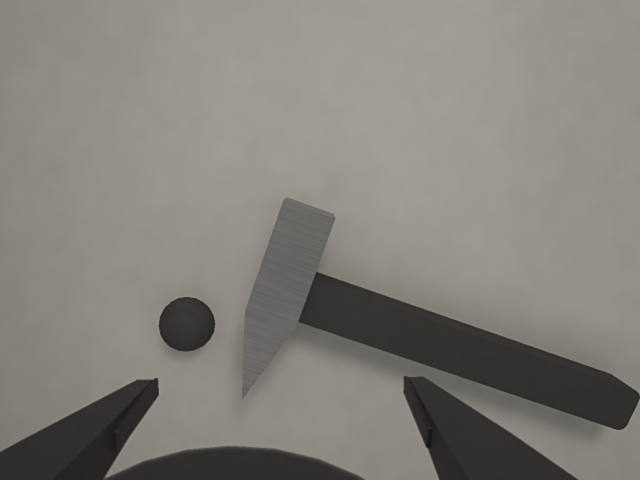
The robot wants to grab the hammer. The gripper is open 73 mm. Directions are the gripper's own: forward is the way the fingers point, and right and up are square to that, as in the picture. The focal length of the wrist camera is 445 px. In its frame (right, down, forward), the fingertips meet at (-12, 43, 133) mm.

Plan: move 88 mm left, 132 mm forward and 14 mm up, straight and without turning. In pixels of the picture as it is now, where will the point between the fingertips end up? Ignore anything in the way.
(146, 259)

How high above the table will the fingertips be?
15 mm

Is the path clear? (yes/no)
yes

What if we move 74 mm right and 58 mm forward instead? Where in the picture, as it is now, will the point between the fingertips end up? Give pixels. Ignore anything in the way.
(464, 320)

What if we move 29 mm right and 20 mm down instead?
(376, 445)
